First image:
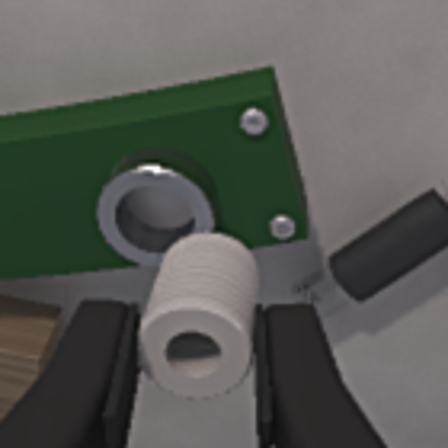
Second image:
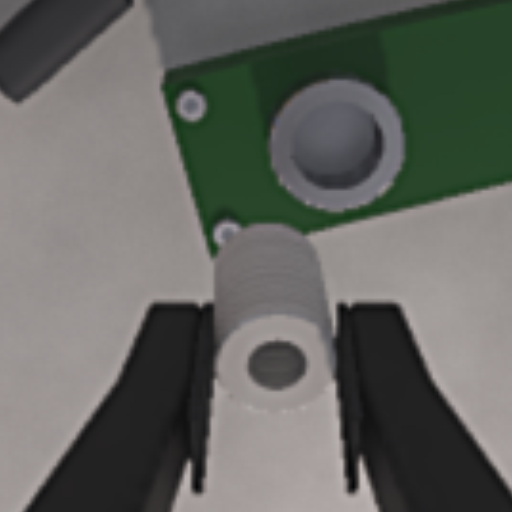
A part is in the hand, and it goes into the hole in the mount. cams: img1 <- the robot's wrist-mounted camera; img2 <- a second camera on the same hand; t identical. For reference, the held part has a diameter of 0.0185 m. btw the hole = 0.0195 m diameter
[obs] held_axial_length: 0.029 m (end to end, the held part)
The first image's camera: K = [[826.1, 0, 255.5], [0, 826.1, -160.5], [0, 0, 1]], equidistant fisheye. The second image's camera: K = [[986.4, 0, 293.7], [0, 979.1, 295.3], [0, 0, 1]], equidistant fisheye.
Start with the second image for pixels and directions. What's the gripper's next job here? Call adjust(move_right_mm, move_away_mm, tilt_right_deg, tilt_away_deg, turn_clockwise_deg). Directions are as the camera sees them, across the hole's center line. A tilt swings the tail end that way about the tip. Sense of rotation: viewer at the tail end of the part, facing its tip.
adjust(20.1, -6.1, 3, -7, 0)
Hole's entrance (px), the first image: (154, 220)
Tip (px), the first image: (209, 276)
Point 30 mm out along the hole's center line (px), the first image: (132, 288)
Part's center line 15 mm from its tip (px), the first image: (202, 312)
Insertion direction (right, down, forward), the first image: [0.04, -0.06, 1.00]
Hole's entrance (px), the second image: (338, 146)
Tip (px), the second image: (266, 271)
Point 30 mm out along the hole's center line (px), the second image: (359, 185)
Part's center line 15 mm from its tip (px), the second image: (271, 315)
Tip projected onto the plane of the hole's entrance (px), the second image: (255, 202)
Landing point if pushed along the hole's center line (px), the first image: (226, 180)

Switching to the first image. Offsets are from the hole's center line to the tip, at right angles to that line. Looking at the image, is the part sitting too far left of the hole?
No
